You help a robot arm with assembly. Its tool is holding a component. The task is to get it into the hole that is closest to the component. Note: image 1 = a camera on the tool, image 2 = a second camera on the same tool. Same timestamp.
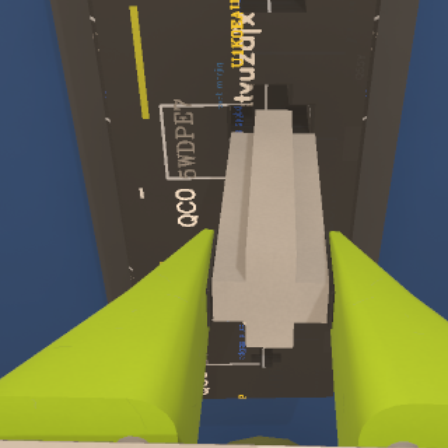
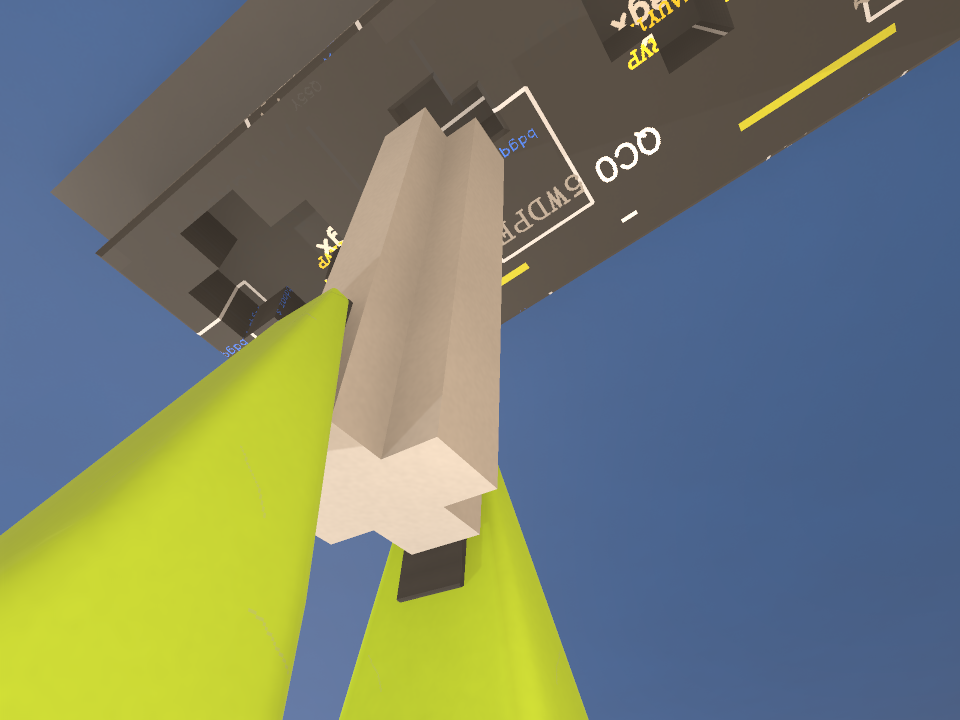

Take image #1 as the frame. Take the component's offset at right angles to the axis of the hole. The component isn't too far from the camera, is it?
No, it isn't.

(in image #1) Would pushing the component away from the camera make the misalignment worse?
No

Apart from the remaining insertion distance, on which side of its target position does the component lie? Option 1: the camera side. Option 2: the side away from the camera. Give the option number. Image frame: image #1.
1

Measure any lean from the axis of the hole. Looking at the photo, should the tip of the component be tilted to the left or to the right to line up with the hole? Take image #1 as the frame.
To the left.

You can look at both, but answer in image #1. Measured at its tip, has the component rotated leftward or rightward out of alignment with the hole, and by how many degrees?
Rightward, 1.8°

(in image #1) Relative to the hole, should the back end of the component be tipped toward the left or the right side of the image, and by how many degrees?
Toward the right side, 1.8 degrees

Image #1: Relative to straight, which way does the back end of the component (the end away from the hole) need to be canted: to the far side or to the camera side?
Far side

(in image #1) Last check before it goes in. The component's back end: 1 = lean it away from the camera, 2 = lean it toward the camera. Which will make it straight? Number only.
1

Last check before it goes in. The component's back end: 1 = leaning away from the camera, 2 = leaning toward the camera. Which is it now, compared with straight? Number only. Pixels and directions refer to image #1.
2
